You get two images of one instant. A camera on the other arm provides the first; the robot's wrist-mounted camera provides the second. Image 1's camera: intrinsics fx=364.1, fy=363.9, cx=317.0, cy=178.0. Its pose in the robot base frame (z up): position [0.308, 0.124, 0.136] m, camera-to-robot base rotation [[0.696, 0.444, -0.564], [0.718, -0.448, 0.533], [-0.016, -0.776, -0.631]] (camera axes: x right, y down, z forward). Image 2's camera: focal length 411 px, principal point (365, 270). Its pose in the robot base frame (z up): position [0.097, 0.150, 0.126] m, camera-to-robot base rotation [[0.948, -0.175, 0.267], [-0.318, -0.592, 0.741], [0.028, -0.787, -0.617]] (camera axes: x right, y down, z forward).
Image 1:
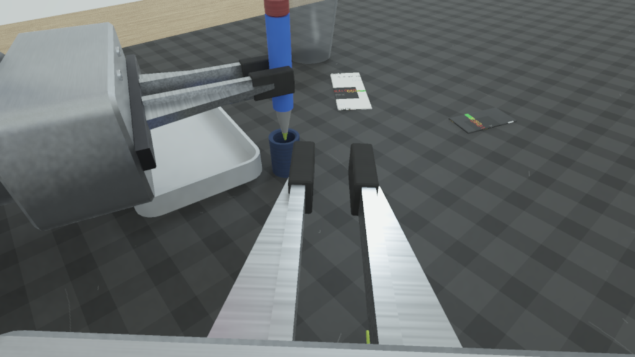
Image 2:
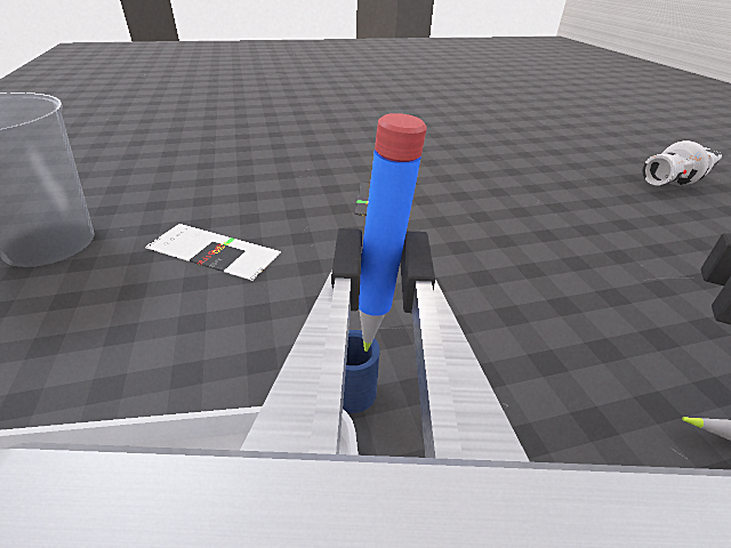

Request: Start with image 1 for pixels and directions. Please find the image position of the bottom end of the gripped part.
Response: (285, 139)
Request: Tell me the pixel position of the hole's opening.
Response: (283, 136)
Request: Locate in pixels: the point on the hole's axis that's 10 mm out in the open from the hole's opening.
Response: (282, 123)
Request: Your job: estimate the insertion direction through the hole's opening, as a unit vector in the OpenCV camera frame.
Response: [0.02, 0.78, 0.63]
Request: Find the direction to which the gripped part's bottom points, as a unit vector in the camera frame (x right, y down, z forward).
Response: [-0.01, 0.73, 0.69]
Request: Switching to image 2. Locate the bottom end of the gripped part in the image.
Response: (366, 350)
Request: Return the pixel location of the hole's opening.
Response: (353, 348)
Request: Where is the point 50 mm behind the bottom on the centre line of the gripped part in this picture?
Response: (381, 252)
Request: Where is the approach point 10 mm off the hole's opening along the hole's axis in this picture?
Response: (353, 332)
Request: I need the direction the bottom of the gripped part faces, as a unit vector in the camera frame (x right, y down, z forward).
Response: [-0.10, 0.78, 0.62]
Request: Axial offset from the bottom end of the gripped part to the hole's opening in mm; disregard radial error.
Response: 0.6 mm
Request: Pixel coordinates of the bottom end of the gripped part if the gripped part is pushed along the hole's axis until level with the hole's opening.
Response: (366, 351)
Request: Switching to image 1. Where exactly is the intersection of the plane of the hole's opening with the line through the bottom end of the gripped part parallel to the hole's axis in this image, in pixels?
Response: (285, 140)
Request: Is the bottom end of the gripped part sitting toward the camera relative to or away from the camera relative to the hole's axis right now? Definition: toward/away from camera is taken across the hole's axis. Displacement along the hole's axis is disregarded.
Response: Toward
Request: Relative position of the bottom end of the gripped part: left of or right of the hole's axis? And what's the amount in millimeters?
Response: Right, 0.7 mm
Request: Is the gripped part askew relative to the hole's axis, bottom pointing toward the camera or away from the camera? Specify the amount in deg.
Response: Away, 4 deg
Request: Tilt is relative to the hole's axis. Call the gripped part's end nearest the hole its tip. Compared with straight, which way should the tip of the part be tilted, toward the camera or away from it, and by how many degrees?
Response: Toward the camera, 4°
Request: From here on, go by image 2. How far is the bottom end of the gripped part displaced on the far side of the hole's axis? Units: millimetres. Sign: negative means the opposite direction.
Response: -1.0
